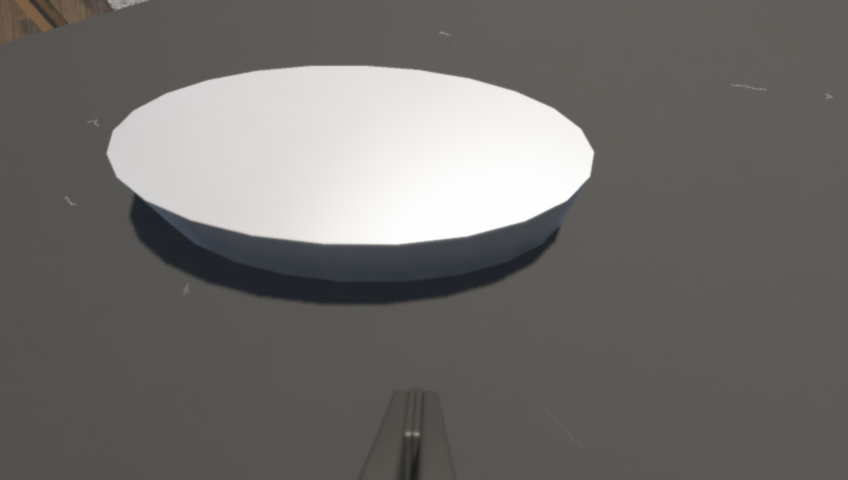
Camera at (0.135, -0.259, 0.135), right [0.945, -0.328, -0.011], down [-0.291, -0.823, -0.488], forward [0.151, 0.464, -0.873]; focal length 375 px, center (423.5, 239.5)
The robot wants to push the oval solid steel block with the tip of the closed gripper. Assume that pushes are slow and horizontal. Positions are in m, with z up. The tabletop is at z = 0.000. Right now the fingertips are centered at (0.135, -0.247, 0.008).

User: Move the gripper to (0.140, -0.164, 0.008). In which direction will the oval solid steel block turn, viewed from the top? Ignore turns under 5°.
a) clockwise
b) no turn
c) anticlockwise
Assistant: b

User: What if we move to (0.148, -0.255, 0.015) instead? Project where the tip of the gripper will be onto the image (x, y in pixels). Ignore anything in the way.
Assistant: (467, 417)

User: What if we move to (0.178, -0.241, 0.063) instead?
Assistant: (595, 276)

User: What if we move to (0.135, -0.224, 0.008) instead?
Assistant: (394, 336)

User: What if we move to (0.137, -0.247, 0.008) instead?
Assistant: (422, 405)
